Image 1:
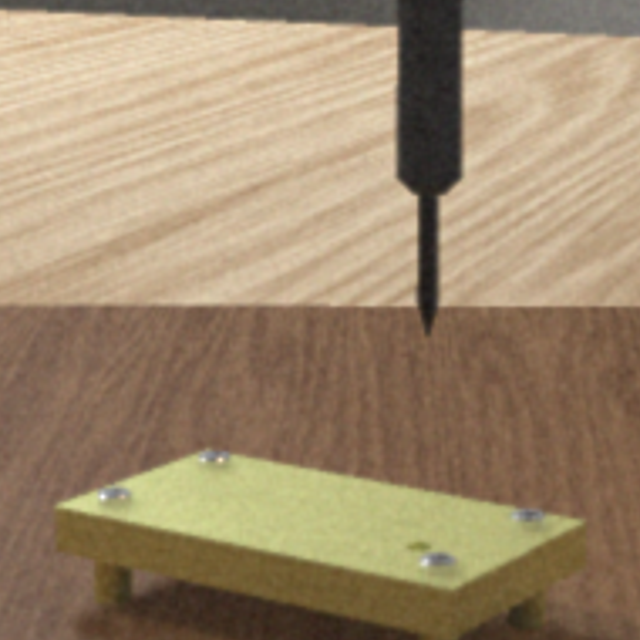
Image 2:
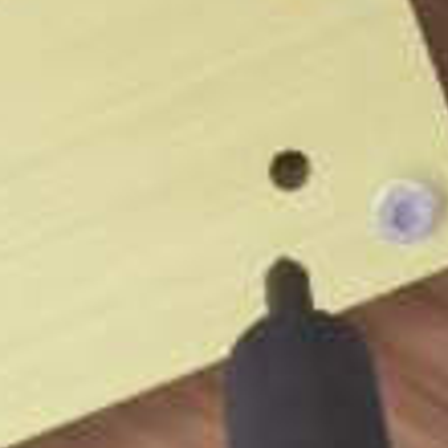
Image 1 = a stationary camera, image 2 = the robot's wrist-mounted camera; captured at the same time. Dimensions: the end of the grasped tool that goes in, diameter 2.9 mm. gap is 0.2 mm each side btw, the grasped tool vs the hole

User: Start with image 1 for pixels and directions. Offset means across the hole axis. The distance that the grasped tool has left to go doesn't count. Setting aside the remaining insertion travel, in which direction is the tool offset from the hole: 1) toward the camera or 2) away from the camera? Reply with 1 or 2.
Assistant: 2
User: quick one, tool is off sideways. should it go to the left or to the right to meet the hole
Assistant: to the left
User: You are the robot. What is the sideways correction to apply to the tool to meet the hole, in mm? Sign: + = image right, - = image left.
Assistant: -0.9 mm
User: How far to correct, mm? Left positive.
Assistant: 0.9 mm
